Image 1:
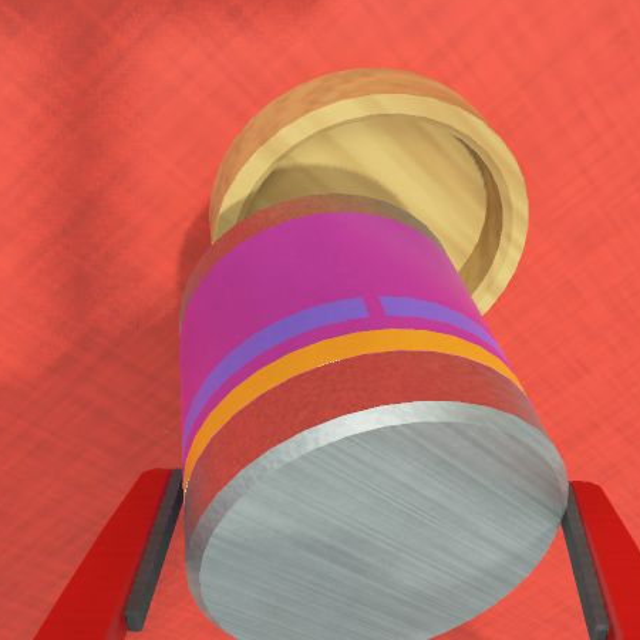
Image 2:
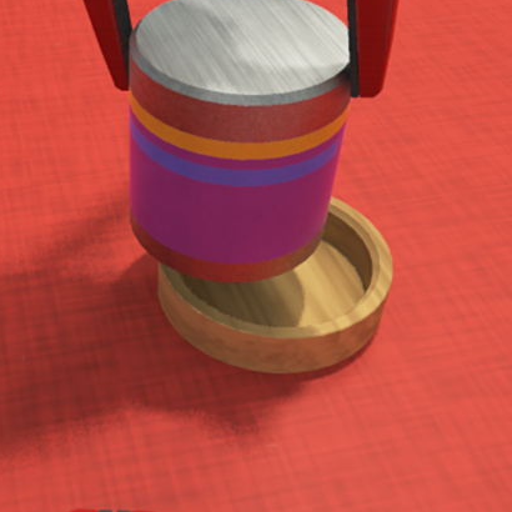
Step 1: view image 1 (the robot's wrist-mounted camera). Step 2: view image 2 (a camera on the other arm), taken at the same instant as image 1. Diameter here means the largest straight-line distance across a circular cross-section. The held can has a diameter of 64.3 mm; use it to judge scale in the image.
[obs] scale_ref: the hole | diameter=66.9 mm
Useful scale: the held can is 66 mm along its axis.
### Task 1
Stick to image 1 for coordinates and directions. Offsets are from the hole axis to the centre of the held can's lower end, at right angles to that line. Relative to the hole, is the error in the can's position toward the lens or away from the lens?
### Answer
Away from the lens
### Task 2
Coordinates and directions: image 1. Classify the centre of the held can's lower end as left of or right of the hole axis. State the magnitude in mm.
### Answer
Left, 18 mm
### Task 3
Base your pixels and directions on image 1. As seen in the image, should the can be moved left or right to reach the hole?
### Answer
Right
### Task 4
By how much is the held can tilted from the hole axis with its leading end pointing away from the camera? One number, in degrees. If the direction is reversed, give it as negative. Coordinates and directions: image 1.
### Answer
0
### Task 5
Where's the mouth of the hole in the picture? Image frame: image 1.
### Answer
(377, 249)
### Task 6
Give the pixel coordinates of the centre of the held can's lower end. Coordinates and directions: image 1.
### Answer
(321, 311)
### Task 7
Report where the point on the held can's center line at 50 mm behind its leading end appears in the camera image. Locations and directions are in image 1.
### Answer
(367, 477)
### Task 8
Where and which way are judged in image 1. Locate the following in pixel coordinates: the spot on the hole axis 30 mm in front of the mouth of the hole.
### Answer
(409, 323)
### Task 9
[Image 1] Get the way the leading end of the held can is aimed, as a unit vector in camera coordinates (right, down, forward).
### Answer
[-0.23, -0.57, 0.79]
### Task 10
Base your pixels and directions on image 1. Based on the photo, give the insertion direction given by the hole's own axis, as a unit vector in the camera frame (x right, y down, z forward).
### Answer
[-0.23, -0.57, 0.79]
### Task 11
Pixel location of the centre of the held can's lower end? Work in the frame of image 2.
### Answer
(225, 220)
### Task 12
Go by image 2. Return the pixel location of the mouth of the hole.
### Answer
(274, 252)
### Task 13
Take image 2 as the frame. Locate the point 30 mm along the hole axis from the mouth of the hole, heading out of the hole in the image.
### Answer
(285, 181)
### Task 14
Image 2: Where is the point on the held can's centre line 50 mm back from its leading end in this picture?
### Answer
(238, 88)
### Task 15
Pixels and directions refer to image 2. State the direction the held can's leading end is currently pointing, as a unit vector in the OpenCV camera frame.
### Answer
[0.01, 0.71, 0.70]
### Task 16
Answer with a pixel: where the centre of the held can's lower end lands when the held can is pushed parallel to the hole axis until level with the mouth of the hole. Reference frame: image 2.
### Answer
(222, 249)
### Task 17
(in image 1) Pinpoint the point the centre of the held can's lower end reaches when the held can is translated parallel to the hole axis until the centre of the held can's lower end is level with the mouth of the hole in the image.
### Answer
(312, 279)
